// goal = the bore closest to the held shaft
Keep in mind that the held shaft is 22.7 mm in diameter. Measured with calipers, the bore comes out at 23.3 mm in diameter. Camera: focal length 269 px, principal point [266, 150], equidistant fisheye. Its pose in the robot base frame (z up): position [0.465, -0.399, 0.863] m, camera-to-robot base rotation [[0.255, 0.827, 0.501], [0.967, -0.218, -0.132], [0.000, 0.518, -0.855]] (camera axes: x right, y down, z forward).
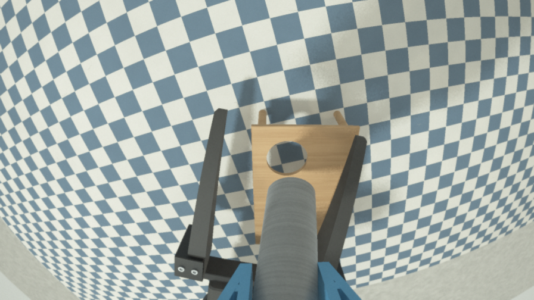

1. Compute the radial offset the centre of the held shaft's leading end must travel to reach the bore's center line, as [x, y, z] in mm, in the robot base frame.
[-0.1, -0.2, 0.0]
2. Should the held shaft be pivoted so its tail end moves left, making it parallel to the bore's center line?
No
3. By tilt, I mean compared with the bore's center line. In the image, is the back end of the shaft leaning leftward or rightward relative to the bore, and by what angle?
Leftward, 6.4°
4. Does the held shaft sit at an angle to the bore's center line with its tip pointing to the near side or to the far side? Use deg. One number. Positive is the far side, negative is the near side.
-4.4
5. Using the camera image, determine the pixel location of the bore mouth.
[287, 159]
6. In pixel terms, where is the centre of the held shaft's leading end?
[291, 191]
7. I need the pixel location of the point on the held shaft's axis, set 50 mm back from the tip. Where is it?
[285, 289]
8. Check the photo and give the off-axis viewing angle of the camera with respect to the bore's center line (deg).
33.4°
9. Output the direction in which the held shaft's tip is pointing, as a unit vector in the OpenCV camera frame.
[0.10, -0.59, 0.80]
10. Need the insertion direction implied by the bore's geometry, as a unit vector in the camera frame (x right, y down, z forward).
[0.00, -0.52, 0.86]
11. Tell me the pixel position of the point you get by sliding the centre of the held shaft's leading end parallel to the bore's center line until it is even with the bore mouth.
[287, 159]
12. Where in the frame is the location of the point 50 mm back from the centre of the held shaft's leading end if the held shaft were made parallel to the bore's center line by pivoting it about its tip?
[301, 284]
